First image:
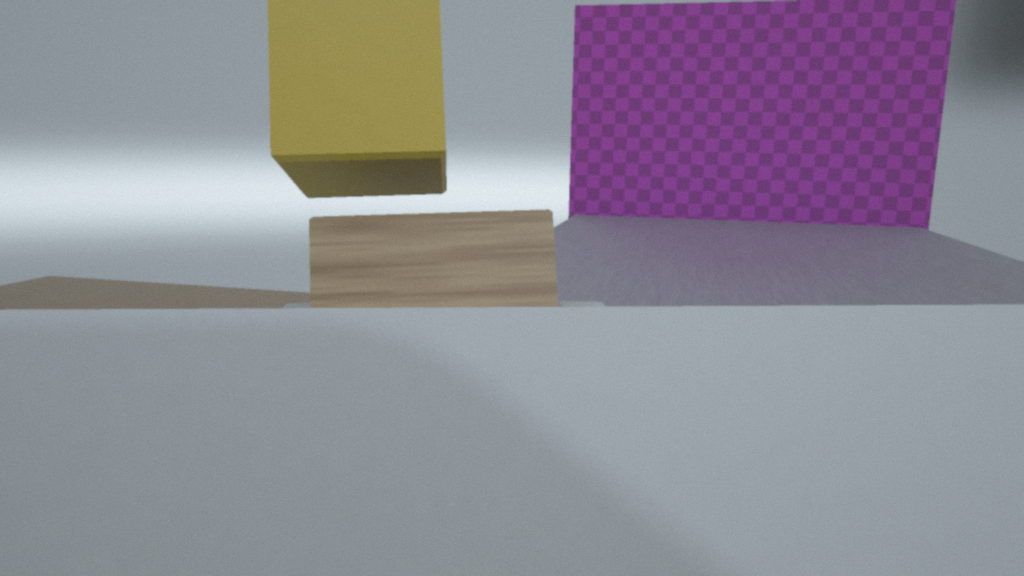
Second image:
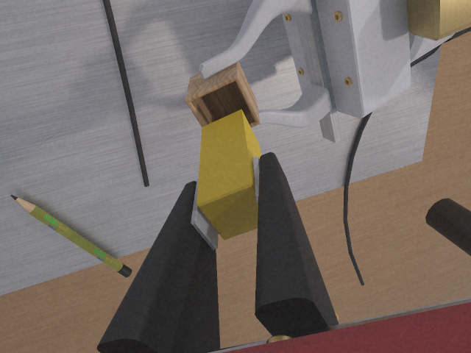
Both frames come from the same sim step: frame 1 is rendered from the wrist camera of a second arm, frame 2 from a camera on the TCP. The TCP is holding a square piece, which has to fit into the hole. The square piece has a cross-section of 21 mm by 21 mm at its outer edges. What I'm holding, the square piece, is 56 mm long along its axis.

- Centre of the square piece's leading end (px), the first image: (368, 179)
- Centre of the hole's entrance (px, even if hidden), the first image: (434, 236)
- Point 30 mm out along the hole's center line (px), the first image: (426, 24)
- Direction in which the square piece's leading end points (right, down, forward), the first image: [0.05, 0.99, -0.10]
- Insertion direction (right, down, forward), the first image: [0.05, 0.99, -0.13]
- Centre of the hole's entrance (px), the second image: (223, 112)
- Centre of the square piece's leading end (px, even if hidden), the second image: (231, 134)
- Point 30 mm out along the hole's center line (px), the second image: (223, 145)
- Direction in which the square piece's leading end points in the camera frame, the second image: [-0.05, -0.62, 0.79]
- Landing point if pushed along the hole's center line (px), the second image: (230, 126)
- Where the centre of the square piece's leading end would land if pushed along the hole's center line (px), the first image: (370, 238)

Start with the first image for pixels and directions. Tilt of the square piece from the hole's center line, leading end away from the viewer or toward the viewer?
Away

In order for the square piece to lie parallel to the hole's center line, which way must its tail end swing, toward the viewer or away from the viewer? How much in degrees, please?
Away, 1.6 degrees
